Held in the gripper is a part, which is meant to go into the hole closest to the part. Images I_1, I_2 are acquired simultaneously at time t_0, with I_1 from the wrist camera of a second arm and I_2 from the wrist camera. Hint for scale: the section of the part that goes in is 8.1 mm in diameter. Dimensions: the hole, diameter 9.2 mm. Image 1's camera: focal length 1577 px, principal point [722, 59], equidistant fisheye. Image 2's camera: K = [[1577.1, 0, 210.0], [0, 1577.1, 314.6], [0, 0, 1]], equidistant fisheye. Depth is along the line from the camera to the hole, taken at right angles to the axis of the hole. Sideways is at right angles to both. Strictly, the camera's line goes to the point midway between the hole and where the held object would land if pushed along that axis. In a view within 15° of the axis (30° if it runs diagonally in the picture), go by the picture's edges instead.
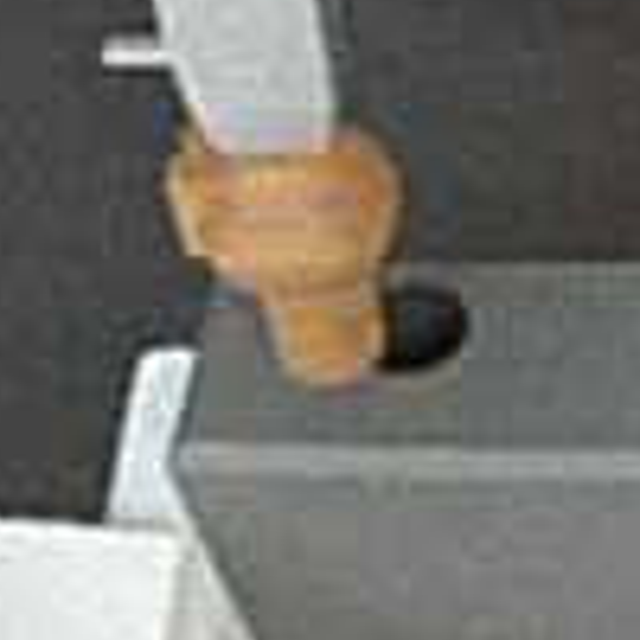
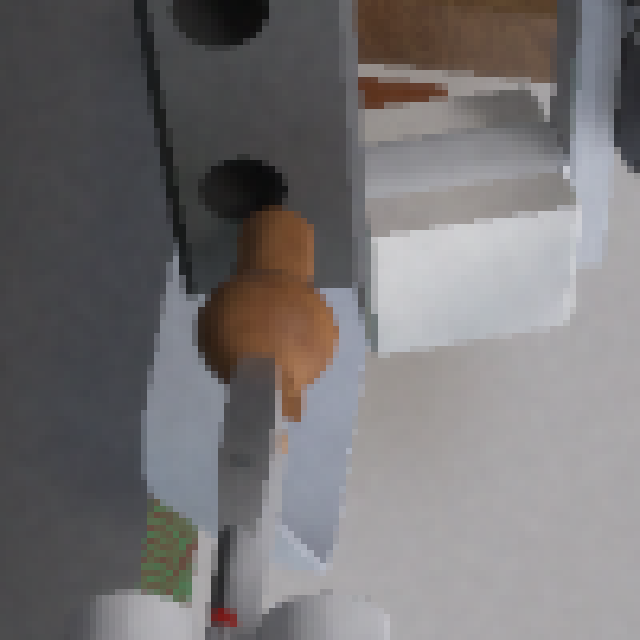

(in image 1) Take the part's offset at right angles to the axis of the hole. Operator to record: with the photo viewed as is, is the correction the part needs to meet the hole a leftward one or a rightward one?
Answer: Rightward

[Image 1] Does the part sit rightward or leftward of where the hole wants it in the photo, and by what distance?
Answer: Leftward, 6.1 mm

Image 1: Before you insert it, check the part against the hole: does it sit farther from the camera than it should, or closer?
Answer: Closer

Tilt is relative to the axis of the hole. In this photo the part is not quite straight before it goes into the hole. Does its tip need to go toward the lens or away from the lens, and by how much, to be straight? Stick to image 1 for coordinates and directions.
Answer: Away from the lens, 5°
